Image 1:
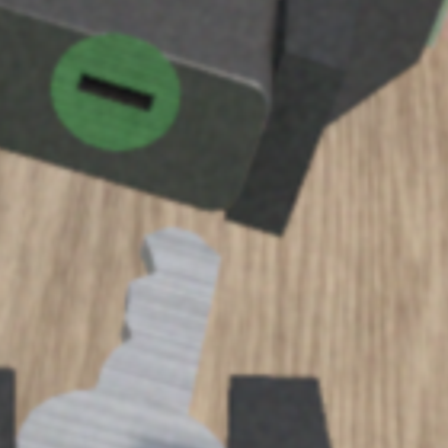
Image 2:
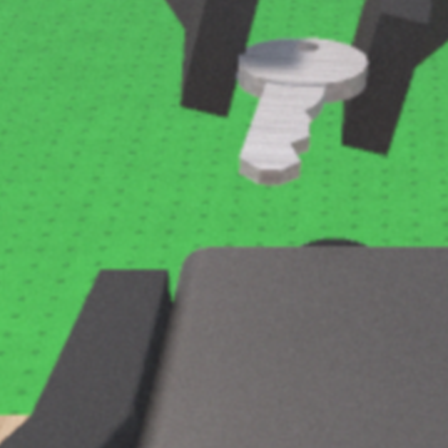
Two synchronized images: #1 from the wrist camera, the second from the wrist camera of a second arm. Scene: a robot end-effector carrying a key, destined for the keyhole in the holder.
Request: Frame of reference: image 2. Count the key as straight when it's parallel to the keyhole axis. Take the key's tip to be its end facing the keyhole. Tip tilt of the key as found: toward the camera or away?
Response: As found, the tip is tilted 3° toward the camera.
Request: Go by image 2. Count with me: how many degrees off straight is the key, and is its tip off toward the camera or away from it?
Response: 3 degrees, toward the camera.
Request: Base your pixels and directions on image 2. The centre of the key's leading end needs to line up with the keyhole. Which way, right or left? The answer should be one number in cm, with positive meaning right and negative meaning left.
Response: 1.0
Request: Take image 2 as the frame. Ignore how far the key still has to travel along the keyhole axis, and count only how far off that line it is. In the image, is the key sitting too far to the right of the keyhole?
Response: No
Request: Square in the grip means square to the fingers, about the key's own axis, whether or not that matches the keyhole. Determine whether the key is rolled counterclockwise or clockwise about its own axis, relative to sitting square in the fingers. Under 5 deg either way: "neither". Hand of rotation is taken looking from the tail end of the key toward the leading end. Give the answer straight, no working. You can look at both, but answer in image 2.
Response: Clockwise
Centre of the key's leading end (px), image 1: (180, 238)
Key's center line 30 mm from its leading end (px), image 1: (137, 416)
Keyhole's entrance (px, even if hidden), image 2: (335, 292)
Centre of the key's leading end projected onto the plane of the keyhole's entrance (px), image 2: (249, 293)
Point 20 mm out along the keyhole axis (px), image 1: (97, 174)
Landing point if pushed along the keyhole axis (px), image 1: (197, 118)
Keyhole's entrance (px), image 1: (115, 92)
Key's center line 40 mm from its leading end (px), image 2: (303, 66)
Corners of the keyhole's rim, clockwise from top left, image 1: (81, 71), (156, 94), (150, 113), (75, 90)
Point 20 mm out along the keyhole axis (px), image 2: (342, 205)
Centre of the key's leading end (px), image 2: (269, 177)
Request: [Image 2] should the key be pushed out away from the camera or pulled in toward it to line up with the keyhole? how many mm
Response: pulled in toward the camera, 1 mm
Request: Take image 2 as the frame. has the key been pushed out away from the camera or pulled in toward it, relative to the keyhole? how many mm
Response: pushed out away from the camera, 1 mm
